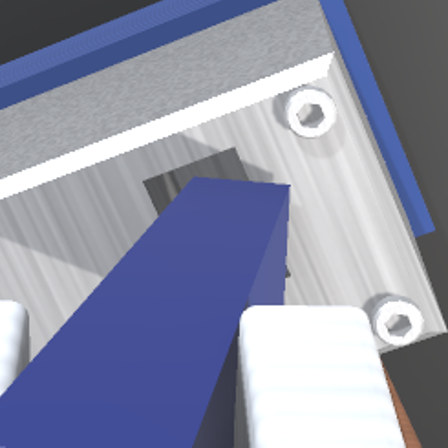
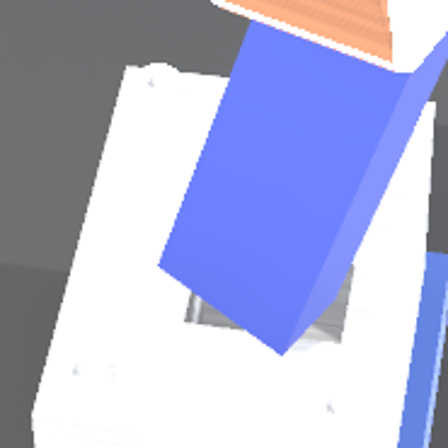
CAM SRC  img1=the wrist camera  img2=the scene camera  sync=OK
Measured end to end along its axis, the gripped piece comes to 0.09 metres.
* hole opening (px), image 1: (217, 228)
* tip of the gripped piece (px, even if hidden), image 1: (238, 253)
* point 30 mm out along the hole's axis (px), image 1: (215, 351)
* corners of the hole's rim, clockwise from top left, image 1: (142, 181), (234, 146), (291, 276), (200, 308)
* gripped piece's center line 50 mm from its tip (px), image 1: (177, 383)
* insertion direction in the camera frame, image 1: [0.08, -0.26, 0.96]
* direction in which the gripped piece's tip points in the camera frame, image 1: [0.20, -0.03, 0.98]
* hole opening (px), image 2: (269, 293)
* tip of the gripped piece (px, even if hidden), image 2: (244, 286)
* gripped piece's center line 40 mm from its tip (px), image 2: (333, 78)
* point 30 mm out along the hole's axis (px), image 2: (270, 132)
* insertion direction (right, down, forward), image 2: [0.09, 0.71, 0.69]
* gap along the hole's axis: 3 mm
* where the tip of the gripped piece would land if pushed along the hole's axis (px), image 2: (244, 301)
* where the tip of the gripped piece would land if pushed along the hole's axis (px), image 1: (238, 243)

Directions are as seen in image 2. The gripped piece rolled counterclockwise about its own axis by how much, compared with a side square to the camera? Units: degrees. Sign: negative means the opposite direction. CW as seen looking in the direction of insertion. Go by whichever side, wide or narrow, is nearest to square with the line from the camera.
-16

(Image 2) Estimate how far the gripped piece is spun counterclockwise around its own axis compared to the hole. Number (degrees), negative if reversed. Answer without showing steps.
-24

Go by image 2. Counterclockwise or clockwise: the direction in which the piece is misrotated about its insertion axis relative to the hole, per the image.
clockwise

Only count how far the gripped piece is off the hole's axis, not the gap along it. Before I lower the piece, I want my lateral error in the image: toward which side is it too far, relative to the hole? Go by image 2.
The left.

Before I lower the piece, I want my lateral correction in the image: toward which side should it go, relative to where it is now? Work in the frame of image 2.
The right.

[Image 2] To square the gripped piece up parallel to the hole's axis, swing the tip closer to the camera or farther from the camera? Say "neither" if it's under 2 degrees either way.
neither

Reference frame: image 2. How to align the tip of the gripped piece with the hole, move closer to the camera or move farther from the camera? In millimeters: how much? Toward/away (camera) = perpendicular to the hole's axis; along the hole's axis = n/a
farther, 1 mm

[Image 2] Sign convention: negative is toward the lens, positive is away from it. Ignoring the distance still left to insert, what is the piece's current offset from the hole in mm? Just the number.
-1

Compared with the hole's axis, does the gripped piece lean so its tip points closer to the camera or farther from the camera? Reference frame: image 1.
farther

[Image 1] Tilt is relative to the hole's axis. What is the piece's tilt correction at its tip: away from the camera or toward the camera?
The tip needs 13° toward the camera.

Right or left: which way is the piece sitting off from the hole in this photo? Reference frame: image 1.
right

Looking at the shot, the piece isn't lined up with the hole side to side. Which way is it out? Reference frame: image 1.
Right
